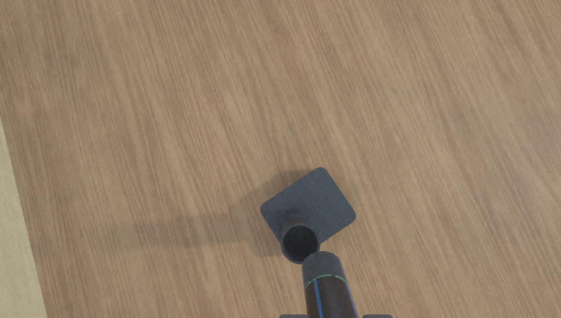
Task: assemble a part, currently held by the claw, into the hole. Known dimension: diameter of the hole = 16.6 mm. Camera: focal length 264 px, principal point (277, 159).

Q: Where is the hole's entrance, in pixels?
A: (300, 243)
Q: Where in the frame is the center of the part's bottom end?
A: (321, 266)
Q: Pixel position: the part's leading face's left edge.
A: (301, 267)
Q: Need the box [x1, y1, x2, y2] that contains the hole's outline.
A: [282, 225, 317, 261]
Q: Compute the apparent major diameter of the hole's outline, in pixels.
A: 36 px
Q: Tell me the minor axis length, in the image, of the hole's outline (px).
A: 35 px
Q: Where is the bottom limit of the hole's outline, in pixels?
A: (300, 261)
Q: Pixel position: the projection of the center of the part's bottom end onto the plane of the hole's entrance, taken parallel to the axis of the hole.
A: (312, 247)
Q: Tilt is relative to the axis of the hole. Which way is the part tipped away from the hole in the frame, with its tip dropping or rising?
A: rising
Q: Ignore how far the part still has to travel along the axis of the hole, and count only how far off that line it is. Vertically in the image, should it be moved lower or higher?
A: Higher
